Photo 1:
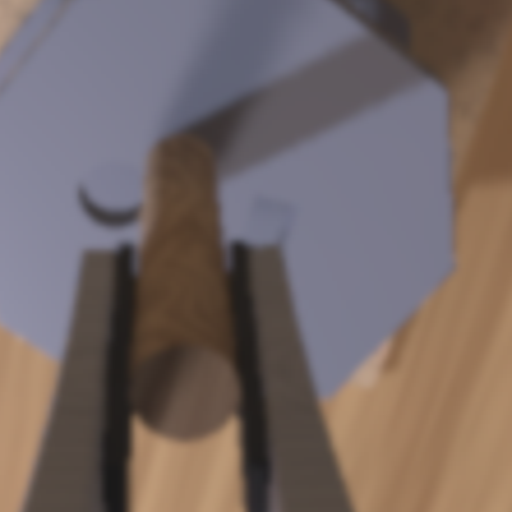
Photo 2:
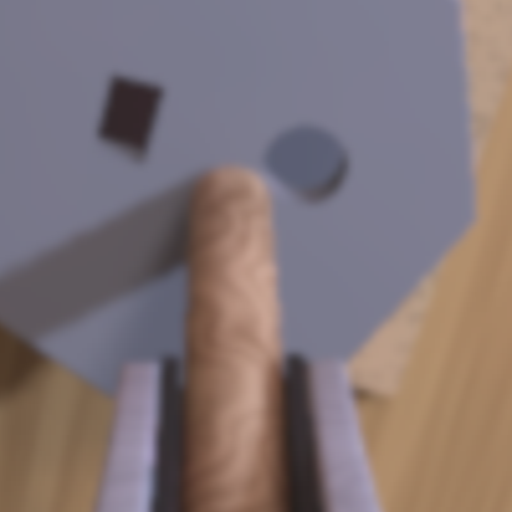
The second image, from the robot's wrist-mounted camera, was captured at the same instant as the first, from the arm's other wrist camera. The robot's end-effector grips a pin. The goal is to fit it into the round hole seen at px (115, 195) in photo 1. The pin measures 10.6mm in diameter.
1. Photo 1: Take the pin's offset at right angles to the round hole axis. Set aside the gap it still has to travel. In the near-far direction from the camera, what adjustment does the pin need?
Move it farther from the camera.

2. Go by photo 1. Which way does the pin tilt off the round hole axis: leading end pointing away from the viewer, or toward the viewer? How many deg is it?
away, 6.3°

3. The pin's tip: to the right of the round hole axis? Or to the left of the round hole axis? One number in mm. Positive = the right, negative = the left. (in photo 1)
+9.6

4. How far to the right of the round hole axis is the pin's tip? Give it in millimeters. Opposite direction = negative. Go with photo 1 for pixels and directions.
+9.6
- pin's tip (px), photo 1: (180, 167)
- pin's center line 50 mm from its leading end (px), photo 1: (182, 302)
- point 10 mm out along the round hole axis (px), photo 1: (112, 224)
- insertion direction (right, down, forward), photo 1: [-0.02, -0.39, 0.92]
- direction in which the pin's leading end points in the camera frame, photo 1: [-0.02, -0.29, 0.96]
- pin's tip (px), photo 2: (230, 202)
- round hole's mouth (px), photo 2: (305, 165)
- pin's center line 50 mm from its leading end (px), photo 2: (233, 430)
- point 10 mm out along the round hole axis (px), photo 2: (309, 193)
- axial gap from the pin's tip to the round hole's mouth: 0.7 mm
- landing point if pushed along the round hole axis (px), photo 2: (230, 200)
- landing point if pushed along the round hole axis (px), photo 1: (180, 165)
